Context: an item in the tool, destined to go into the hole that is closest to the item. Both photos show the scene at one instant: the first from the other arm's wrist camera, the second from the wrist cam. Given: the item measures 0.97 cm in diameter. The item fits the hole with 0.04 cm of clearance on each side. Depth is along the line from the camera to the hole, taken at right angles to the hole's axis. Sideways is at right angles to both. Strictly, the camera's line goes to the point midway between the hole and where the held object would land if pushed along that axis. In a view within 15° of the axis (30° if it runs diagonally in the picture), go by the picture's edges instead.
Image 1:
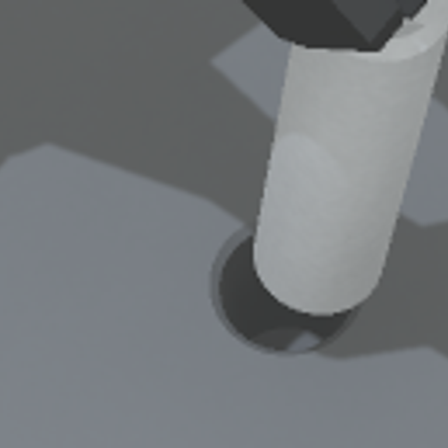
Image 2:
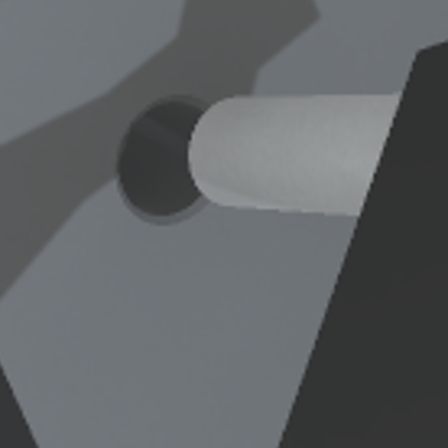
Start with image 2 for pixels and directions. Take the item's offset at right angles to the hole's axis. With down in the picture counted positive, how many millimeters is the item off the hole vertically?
-2.1 mm
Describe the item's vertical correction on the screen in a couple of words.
Move it down
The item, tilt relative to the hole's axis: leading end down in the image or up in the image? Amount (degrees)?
6 degrees down
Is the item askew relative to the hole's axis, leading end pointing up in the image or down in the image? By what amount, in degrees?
6 degrees down
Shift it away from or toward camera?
Toward
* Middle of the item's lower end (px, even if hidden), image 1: (316, 262)
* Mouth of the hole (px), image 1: (287, 283)
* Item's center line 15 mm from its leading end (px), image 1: (342, 153)
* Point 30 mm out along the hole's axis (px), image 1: (287, 82)
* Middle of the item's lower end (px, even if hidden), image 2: (229, 151)
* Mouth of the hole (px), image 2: (173, 159)
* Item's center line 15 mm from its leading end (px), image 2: (316, 153)
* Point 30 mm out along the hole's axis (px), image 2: (350, 211)
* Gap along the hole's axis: 6.6 mm
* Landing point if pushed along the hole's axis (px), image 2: (194, 141)
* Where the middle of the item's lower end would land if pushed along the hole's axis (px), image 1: (316, 301)
